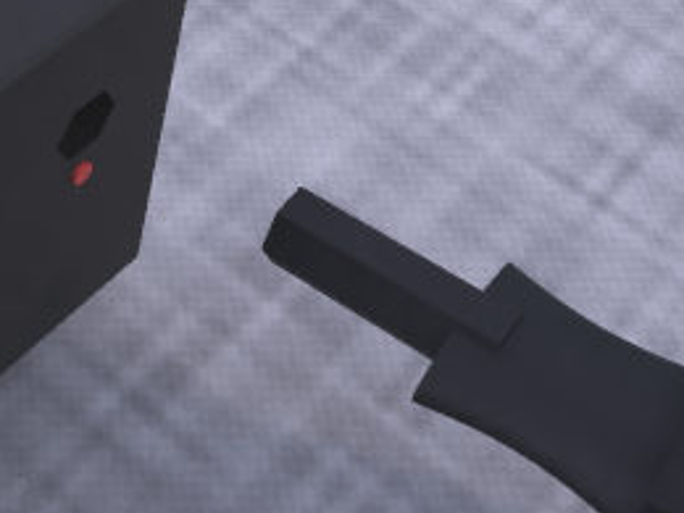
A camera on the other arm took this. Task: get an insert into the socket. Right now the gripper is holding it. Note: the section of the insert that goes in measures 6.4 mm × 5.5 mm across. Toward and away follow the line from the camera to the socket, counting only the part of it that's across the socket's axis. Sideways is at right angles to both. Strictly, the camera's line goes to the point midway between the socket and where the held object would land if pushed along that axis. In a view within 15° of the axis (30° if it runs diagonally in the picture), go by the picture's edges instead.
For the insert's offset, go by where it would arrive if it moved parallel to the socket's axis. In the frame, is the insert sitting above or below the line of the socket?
Above
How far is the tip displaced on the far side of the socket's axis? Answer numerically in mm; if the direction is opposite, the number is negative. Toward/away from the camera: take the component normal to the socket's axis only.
2.6
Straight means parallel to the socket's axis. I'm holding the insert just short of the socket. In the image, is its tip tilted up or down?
Down
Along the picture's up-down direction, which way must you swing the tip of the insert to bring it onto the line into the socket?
Upward
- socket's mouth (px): [86, 125]
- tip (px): [284, 223]
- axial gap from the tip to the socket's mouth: 15.9 mm
